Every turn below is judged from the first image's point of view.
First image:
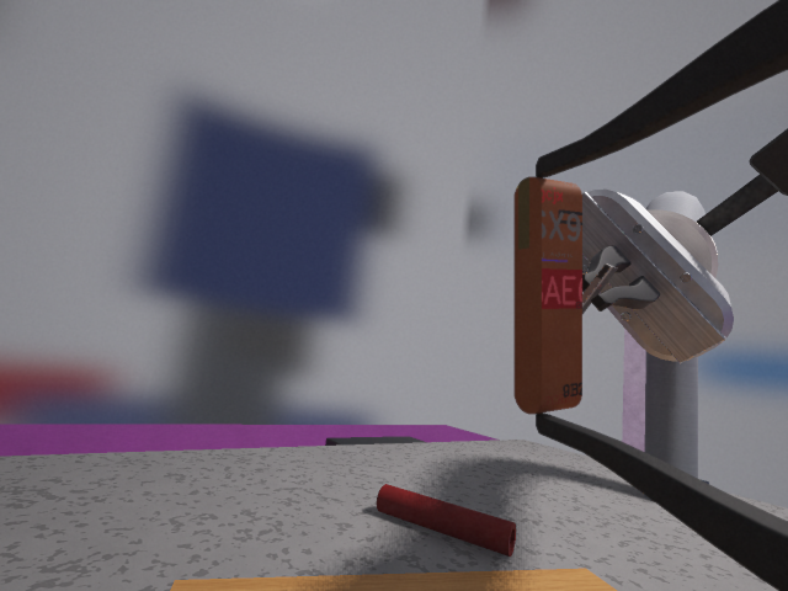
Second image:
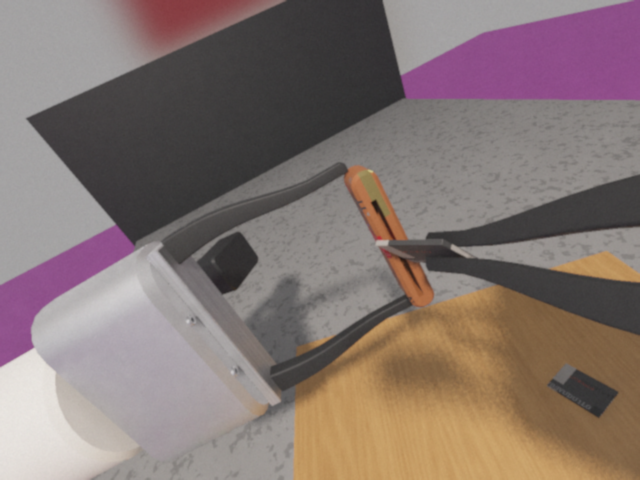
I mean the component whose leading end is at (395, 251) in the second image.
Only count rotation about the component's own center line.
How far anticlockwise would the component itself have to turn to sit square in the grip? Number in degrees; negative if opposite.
-17

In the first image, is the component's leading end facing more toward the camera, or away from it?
toward
